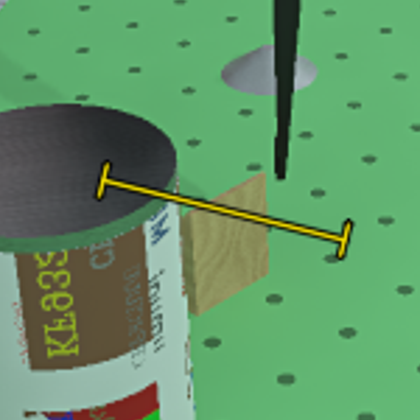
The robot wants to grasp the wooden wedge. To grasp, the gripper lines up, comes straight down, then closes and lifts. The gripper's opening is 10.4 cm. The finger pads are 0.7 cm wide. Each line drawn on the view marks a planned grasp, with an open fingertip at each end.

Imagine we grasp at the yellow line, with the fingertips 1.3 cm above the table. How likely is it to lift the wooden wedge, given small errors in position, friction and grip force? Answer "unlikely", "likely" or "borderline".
unlikely
